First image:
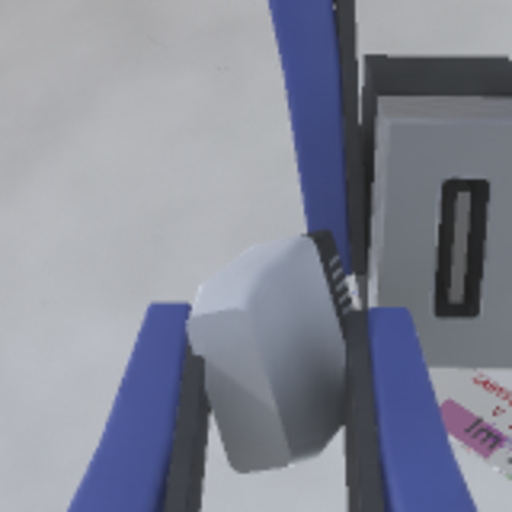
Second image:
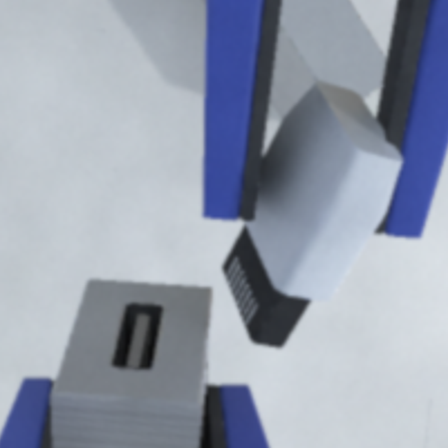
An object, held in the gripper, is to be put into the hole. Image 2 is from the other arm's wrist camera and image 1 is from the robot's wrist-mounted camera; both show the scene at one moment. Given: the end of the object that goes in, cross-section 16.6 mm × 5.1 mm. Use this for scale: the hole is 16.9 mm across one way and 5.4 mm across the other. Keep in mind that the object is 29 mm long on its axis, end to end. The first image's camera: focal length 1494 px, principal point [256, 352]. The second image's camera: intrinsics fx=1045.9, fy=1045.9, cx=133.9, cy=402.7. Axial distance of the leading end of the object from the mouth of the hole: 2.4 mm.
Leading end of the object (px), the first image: [331, 301]
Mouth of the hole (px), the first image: [461, 249]
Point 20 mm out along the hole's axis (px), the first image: [488, 318]
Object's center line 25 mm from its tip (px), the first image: [254, 376]
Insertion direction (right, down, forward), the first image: [-0.01, -0.41, 0.91]
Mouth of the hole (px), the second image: [138, 334]
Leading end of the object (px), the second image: [250, 306]
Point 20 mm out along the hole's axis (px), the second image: [141, 195]
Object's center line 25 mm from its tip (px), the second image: [339, 150]
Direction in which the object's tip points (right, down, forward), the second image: [-0.36, 0.70, 0.61]
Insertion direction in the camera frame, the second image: [-0.02, 0.82, 0.58]
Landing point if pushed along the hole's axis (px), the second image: [249, 322]
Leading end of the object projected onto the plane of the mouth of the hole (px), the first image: [329, 293]

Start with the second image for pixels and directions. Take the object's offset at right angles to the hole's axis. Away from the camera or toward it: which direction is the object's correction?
Toward the camera.

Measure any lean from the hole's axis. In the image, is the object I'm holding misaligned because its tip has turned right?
No

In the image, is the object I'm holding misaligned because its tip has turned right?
No

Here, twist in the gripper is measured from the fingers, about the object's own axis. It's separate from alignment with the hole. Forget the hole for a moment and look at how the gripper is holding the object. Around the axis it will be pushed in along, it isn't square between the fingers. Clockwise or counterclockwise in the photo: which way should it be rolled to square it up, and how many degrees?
clockwise, 18.7 degrees

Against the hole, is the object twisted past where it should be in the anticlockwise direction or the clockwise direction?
anticlockwise

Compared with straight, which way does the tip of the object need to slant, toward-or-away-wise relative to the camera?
Toward the camera

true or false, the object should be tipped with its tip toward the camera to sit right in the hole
true

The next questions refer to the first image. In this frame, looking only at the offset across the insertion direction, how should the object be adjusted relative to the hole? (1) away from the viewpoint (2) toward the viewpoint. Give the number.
2

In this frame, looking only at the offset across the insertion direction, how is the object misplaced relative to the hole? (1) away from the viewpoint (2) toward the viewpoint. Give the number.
1

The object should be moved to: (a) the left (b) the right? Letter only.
b

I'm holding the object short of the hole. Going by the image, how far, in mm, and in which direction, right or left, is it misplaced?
15.6 mm, left
